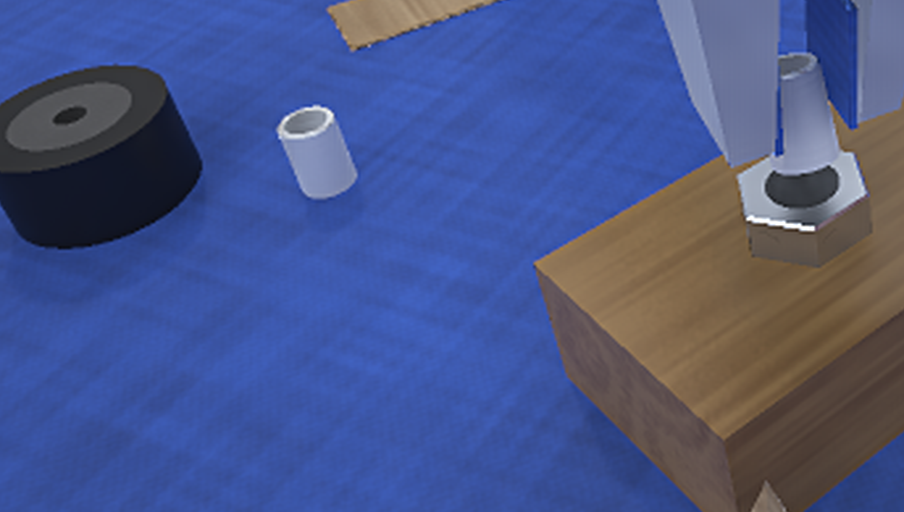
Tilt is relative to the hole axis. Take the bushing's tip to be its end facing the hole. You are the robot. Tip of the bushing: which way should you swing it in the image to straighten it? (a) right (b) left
b

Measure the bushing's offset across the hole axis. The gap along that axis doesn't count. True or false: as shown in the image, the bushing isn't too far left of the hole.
True

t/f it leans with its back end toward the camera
false

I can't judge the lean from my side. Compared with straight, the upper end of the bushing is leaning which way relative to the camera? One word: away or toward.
away

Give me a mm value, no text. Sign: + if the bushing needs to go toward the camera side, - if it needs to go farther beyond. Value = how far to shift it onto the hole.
-3

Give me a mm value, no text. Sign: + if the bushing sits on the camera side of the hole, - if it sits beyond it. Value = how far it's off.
3

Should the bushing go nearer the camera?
No
